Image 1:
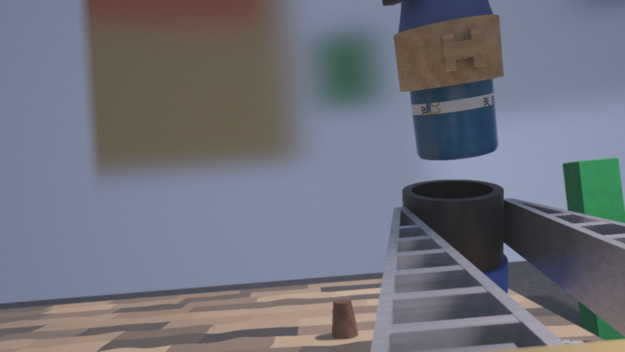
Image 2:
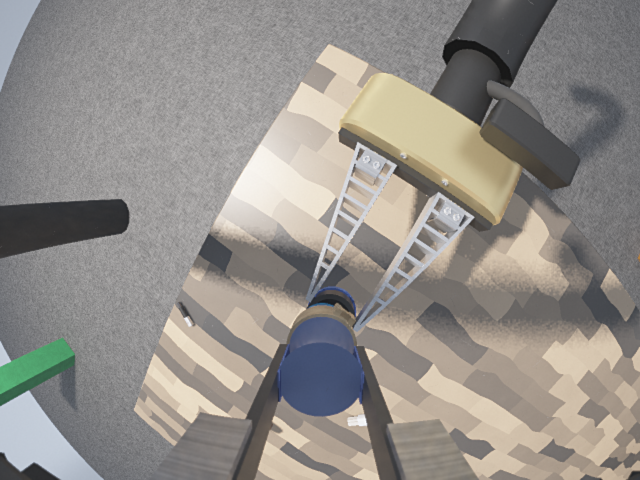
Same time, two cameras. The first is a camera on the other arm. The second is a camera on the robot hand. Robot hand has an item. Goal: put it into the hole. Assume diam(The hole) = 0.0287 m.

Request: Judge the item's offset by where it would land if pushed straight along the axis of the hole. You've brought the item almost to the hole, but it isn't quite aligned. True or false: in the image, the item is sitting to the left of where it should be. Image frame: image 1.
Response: False

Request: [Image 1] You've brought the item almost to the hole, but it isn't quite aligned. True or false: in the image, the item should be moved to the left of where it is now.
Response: True

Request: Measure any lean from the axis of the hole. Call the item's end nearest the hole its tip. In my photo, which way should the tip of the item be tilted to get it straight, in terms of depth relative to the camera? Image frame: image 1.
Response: Toward the camera

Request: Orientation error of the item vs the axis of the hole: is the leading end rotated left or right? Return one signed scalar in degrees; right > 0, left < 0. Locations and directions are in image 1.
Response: 4.5

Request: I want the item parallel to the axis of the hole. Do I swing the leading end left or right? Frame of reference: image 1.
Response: left

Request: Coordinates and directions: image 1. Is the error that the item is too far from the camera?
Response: Yes

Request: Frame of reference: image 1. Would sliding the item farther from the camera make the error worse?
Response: Yes
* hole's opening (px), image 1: [451, 189]
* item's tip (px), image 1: [456, 152]
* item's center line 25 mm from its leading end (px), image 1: [450, 84]
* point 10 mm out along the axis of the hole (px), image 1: [450, 162]
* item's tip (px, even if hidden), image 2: [322, 323]
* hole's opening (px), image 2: [329, 319]
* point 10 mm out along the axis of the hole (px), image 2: [328, 322]
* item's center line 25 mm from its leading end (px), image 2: [322, 335]
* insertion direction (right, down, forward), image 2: [0.09, 0.06, 0.99]
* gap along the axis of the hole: 13.1 mm
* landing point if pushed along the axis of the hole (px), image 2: [323, 319]
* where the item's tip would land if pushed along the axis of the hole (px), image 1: [457, 187]

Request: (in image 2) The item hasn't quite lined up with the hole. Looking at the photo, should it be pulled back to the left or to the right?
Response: It should be pulled back to the right.
